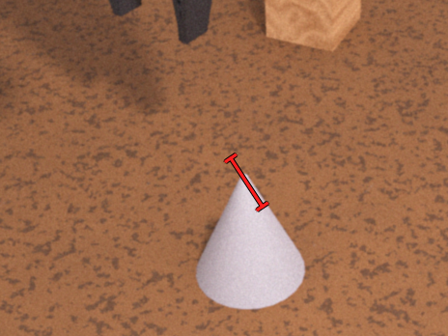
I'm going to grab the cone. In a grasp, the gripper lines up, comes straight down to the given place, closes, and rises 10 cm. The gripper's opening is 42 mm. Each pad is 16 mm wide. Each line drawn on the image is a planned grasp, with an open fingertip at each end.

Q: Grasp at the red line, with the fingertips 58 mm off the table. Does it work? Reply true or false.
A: true
